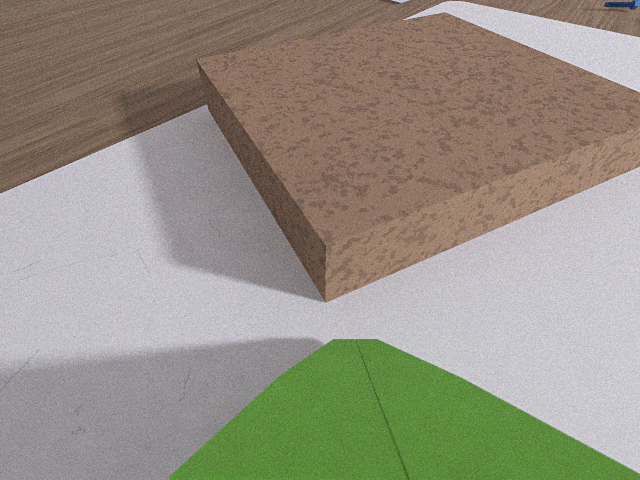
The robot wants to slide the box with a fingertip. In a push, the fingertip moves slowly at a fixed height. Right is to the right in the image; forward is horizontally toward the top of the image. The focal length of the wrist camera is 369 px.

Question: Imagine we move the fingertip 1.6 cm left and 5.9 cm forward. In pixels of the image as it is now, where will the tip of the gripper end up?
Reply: (310, 229)

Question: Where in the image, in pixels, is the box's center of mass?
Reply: (405, 109)

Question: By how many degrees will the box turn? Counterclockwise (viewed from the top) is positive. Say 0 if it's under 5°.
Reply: -10
